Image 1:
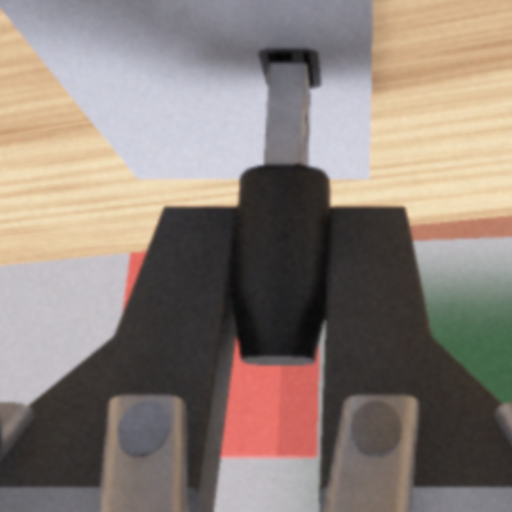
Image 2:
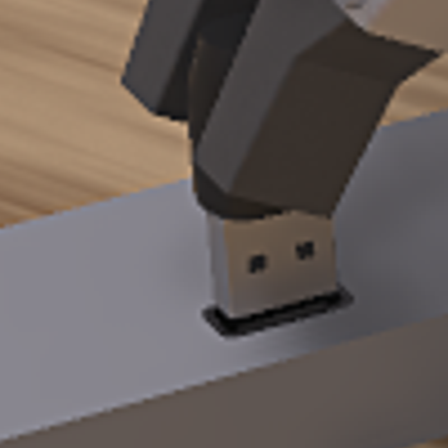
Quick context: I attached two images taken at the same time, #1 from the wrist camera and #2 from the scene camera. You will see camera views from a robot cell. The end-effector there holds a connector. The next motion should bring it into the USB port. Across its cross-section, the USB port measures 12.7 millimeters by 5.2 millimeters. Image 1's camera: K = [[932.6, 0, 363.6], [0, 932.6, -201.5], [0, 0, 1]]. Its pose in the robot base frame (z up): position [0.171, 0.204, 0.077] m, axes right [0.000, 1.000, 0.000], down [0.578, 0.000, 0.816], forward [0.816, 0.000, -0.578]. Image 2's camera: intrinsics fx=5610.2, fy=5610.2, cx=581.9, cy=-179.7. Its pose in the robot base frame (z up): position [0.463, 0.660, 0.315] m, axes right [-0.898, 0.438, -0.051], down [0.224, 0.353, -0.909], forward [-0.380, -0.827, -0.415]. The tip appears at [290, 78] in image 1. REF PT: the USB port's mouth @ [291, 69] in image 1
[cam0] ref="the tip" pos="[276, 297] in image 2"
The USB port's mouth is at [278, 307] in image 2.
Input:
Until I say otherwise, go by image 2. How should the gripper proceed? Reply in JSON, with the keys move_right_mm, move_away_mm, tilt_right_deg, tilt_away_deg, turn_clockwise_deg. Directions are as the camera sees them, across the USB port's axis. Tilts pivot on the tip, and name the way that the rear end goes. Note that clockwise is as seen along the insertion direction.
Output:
{"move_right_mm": 0.1, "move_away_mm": 0.0, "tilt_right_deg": 0, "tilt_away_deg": 0, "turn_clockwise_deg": 0}
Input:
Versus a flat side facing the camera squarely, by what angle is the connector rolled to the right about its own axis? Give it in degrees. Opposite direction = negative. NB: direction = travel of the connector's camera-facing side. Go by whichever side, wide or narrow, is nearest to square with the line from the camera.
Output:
21
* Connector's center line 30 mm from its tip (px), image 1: [278, 356]
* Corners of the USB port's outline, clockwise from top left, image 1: [266, 51], [309, 51], [314, 86], [274, 86]
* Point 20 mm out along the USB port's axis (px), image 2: [263, 131]
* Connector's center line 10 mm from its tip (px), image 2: [269, 210]
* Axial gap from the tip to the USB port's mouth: 1 mm
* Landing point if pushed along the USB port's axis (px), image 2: [277, 307]
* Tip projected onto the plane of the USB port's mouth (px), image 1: [291, 69]
